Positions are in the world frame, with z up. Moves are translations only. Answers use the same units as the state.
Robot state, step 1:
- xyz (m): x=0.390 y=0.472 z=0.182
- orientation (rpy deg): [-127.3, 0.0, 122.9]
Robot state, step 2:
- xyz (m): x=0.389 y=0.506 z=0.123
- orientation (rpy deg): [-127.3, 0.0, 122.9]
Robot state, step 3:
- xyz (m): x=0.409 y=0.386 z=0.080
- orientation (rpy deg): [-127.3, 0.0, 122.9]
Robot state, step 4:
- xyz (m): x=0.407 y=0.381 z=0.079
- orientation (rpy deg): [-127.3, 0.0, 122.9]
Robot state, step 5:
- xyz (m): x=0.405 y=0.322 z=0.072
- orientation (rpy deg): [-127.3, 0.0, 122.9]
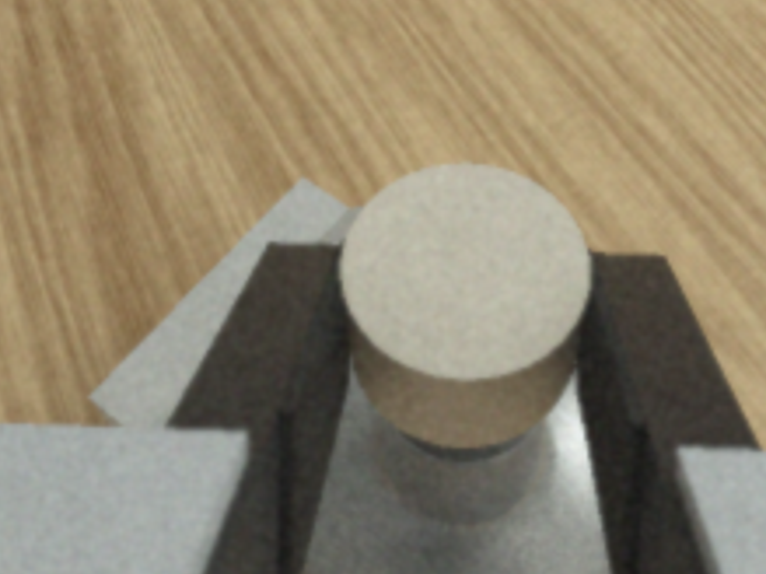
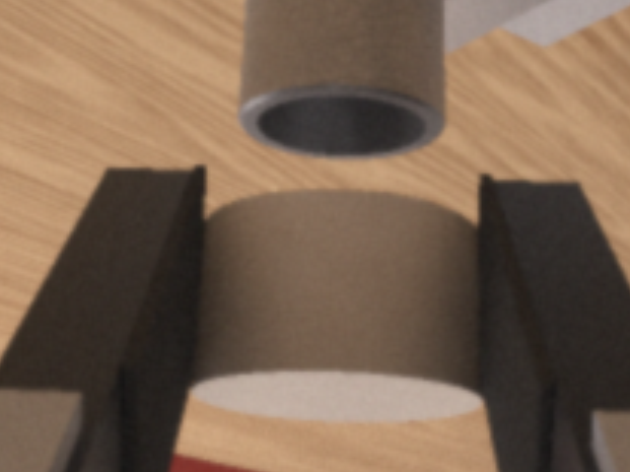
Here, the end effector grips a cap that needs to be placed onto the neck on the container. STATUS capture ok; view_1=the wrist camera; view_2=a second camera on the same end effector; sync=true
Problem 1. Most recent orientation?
[-127.3, 0.0, 122.9]
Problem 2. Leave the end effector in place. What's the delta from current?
x=0.000 y=0.000 z=0.000
